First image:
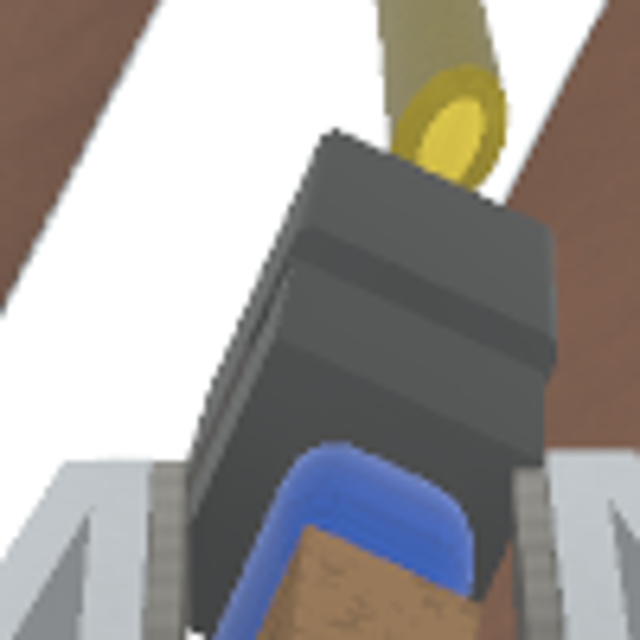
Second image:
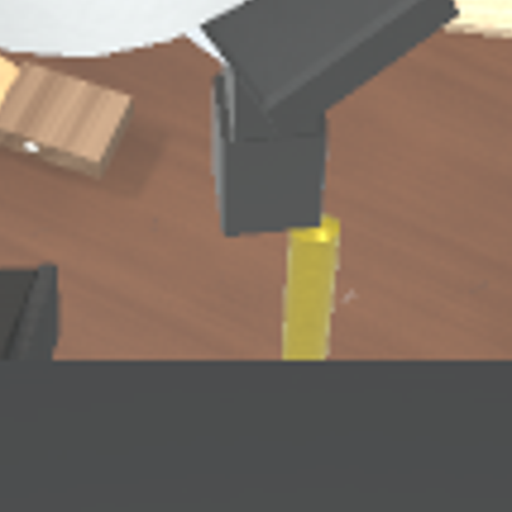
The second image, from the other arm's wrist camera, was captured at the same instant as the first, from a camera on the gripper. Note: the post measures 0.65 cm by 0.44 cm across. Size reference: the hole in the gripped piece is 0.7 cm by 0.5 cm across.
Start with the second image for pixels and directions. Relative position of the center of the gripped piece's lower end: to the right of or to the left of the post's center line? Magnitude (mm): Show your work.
Leading end at (267, 199), post at (315, 223)
Gap along the axis ≈ 6.5 mm
Pushed straight on, it lands at (266, 224)
Its miss has a component of 49.2 px left
Scale that way ≈ 7.96 px/mm
Offset = 49.2 / 7.96 = 6.2 mm
Answer: Left, 6.2 mm
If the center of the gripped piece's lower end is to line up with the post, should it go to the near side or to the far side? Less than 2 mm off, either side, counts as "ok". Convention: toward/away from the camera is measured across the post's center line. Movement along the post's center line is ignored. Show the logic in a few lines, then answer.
Leading end at (267, 199), post at (315, 223)
Gap along the axis ≈ 6.5 mm
Pushed straight on, it lands at (266, 224)
Its miss has a component of 4.6 px to the near side
Scale that way ≈ 6.88 px/mm
Offset = 4.6 / 6.88 = 0.7 mm
Answer: ok
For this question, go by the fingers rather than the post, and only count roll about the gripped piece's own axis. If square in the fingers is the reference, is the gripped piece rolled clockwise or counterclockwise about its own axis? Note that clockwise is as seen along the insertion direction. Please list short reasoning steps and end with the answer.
Across its leading end, its midline runs from (217, 204) to (316, 194)
Square in the fingers, that would run from (224, 221) to (308, 177)
So it's rolled about 25° clockwise
Answer: Clockwise
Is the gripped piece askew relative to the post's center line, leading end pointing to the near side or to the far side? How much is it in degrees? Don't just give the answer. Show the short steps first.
If it were straight, the gripped piece would be seen about 30° from end-on
It's seen about 33° from end-on
Its rear end leans 33 - 30 = 3° to the far side, so its leading end points to the near side
Answer: Near side, 3 degrees
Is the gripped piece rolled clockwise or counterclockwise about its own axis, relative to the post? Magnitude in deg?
Counterclockwise, 3 degrees
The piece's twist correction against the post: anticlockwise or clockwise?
The twist correction is clockwise.
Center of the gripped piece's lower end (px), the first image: (380, 317)
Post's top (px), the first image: (450, 144)
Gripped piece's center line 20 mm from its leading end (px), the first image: (361, 443)
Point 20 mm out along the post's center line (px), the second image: (322, 139)
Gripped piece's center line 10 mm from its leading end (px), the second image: (268, 153)
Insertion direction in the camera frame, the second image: [-0.06, 0.56, 0.83]
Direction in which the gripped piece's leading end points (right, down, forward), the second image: [-0.05, 0.60, 0.80]
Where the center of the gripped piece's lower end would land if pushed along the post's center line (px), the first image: (377, 278)
